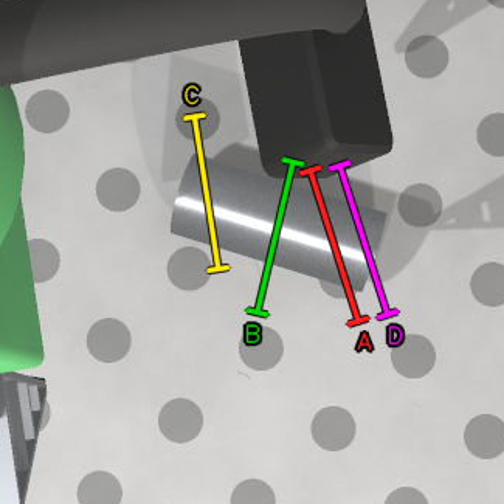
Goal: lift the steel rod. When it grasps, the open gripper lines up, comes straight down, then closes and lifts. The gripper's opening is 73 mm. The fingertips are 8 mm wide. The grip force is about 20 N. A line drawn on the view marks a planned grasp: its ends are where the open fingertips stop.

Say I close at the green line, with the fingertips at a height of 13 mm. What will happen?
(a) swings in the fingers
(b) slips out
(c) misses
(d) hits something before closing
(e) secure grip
e
